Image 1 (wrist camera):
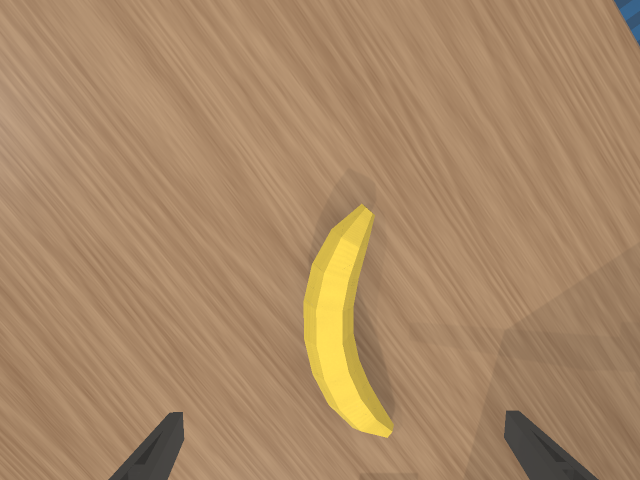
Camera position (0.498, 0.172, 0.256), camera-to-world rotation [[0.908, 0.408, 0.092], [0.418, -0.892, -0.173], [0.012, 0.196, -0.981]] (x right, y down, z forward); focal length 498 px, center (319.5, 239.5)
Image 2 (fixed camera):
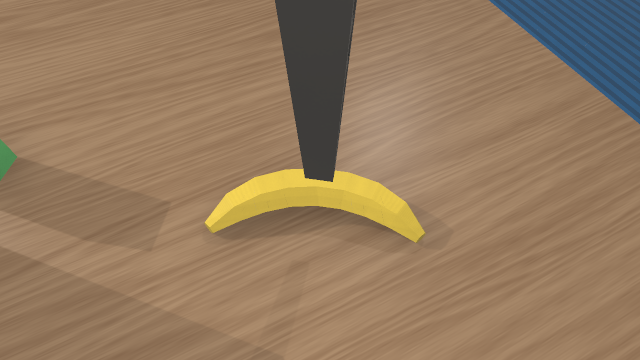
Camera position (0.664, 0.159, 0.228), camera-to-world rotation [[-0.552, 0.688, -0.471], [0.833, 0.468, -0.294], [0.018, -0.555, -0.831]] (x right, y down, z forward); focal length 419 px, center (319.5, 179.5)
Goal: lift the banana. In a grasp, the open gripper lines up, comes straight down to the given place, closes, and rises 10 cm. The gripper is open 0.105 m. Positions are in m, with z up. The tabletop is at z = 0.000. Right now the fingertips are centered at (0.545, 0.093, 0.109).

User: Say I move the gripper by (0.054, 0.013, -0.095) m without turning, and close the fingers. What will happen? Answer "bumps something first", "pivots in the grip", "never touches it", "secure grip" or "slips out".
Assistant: bumps something first

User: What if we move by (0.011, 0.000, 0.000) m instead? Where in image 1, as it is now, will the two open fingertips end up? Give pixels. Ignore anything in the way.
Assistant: (214, 438) and (533, 436)

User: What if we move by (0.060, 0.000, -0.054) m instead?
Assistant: (340, 407) and (576, 406)
